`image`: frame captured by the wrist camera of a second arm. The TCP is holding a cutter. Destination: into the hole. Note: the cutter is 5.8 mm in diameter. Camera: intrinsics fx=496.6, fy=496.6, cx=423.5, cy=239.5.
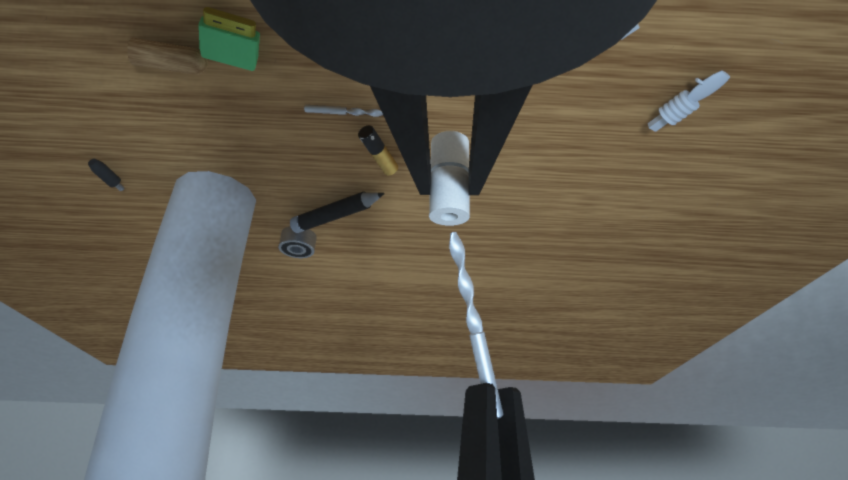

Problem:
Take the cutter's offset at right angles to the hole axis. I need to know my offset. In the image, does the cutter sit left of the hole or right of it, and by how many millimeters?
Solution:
Right of it, 1.7 mm
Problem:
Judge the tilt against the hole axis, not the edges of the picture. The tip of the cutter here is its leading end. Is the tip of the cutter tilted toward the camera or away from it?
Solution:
toward
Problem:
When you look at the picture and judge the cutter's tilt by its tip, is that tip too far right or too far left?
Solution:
The tip is too far left.
